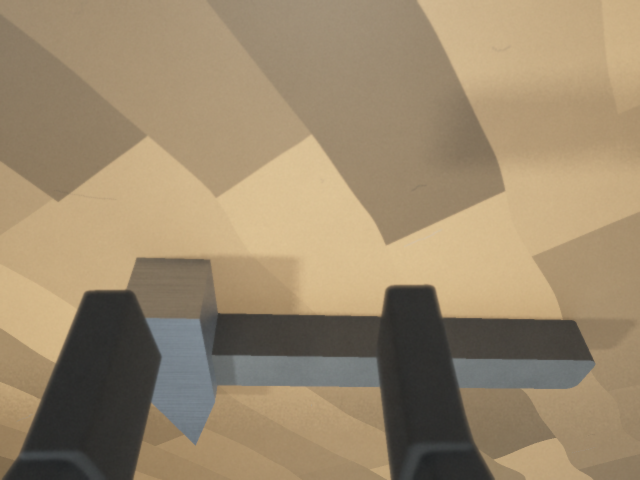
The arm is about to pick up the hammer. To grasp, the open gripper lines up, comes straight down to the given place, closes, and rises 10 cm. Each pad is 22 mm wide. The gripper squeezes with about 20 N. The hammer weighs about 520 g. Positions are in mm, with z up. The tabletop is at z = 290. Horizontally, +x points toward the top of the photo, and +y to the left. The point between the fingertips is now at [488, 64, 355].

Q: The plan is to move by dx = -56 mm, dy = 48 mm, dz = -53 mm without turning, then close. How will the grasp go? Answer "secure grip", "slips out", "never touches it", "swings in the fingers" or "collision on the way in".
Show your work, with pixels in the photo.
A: Open fingertips: [88, 294] and [220, 292]
Their height above the table: 12 mm
Way in: clear.
The fingers overlap it by 15 mm from their tips.
Width at the pads: 26 mm
Once gripped, the pads press on it head-on.
Weight: about 520 g
Center of mass: [203, 351], 38 mm horizontally from the middle of where it's gripped
The pads can hold that.
Answer: secure grip
